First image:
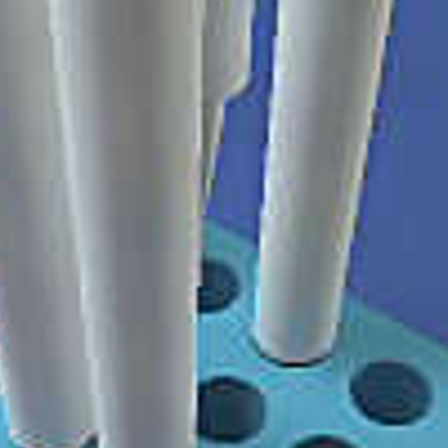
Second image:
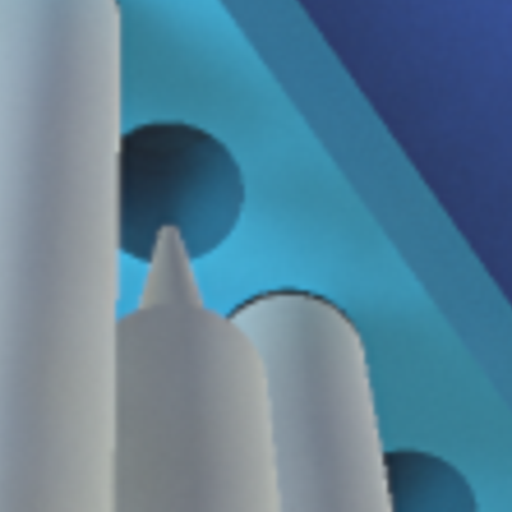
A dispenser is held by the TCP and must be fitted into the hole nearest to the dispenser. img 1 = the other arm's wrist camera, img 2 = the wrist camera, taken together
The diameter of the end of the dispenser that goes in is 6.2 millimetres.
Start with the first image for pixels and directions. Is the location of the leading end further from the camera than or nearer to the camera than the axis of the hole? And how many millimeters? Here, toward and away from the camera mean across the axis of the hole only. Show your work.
The first image: leading end at [199, 216], hole at [202, 285]
The second image: leading end at [169, 234], hole at [166, 193]
Let g be the gap along the axis, d the offset away from the first image's camera, and s the offset to the right in the first image
s ≈ -0.6 mm
In the first image it looks 8.9 mm out along the axis: 0.69 g + 0.73 d = 8.9
In the second image it looks 2.6 mm out along the axis: 0.38 g - 0.86 d + 0.33 s = 2.6
Solving: g = 11.1 mm, d = 1.7 mm
Answer: 1.7 mm further

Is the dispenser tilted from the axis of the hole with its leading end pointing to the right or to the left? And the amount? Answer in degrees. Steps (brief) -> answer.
Leading end at [199, 216]
20 mm back along its center line: [201, 87]
If it were straight, that would be at [201, 87]
The difference has a component of 0.1 px to the left
At about 8.73 px/mm, that's 0.1 / 8.73 = 0.0 mm
Its tail end leans asin(0.0 / 20) = 0° that way
Answer: 0°

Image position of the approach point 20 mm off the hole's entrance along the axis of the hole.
[205, 173]

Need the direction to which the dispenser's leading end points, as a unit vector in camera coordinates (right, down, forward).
[-0.03, 0.63, 0.77]

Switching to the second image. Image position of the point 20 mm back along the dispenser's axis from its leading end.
[173, 373]

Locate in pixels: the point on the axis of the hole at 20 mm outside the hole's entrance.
[170, 319]

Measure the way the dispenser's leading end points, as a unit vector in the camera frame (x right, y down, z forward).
[0.01, -0.30, 0.96]

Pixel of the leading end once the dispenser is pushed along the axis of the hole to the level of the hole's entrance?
[167, 168]

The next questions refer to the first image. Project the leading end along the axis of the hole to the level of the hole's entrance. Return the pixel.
[198, 276]

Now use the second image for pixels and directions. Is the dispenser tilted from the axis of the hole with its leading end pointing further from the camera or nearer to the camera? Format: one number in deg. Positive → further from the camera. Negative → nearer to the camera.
0
